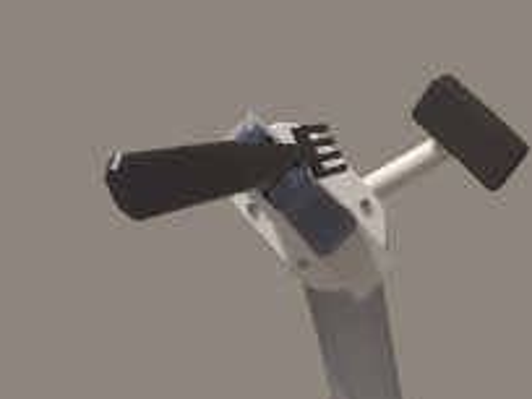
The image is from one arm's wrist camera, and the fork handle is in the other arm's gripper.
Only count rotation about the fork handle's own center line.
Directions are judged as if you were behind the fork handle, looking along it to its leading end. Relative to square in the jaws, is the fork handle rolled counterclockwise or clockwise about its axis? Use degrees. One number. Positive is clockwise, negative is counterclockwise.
-19.4

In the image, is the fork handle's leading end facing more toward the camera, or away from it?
Toward

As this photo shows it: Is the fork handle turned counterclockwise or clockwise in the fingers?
Clockwise

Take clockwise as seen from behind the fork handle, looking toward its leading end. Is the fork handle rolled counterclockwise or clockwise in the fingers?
Counterclockwise
